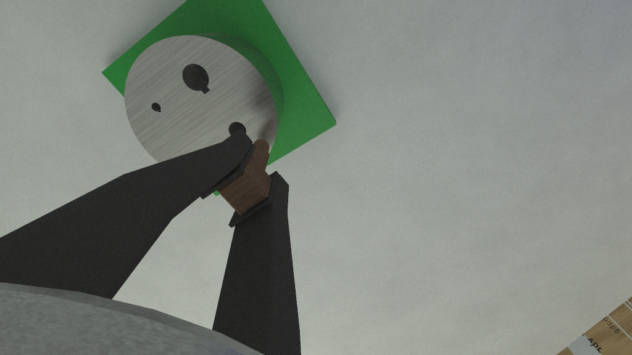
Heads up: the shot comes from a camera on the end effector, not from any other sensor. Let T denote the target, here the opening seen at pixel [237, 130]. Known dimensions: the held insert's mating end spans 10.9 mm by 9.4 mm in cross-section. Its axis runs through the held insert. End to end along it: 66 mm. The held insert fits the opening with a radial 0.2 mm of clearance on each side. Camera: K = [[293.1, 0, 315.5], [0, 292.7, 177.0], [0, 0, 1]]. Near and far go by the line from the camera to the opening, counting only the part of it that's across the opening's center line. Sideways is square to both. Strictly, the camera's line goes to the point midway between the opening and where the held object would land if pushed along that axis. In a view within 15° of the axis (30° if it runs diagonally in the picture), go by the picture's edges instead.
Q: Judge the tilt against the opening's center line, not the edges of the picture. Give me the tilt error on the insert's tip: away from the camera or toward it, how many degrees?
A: Away from the camera, 7.7°
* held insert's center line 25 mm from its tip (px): (255, 160)
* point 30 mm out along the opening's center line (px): (222, 150)
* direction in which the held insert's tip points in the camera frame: [-0.07, -0.36, 0.93]
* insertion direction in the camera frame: [0.00, -0.47, 0.88]
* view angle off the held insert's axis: 16.5°
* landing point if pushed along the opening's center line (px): (262, 143)
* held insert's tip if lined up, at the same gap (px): (234, 133)
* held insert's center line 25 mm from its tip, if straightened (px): (253, 165)
